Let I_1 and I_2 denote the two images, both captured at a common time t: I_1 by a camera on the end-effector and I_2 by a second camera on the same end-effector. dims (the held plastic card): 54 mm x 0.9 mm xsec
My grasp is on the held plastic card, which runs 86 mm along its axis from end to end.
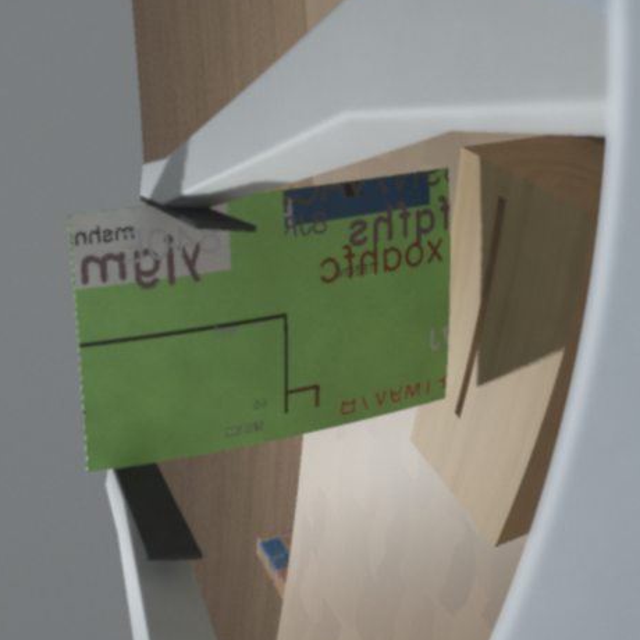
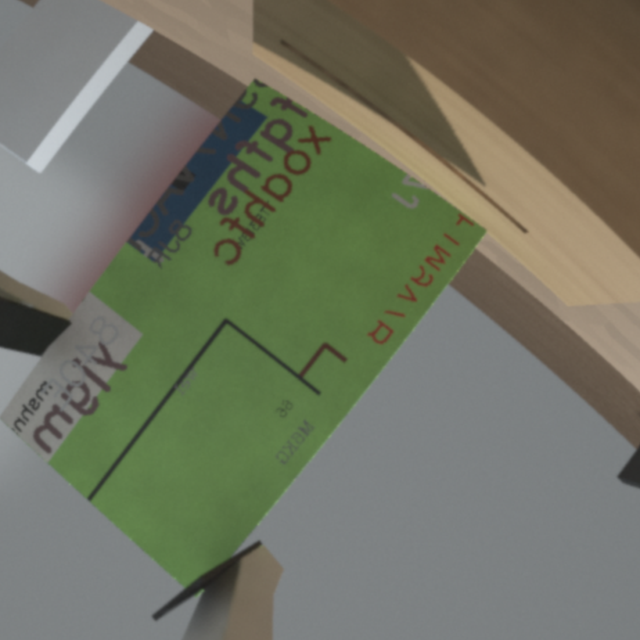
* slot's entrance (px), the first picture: (481,315)

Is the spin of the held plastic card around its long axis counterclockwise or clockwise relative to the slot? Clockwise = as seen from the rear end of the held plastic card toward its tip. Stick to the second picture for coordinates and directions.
counterclockwise
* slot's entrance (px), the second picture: (407,132)
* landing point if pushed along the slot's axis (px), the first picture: (464,283)
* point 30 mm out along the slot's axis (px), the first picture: (370,341)
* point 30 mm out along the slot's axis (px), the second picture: (307,261)

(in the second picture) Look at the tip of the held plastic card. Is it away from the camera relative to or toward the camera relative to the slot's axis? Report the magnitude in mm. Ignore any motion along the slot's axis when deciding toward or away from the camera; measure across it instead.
away, 8 mm
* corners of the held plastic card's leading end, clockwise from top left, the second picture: (260,80), (481,225), (481,226), (261,82)
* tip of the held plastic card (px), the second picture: (368,147)
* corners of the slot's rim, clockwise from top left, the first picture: (498,195), (505,200), (459,418), (454,412)
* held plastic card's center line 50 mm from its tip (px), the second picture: (206,355)
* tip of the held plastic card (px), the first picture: (449,286)
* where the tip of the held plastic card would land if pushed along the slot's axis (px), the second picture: (381,130)
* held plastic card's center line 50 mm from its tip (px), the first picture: (251,325)
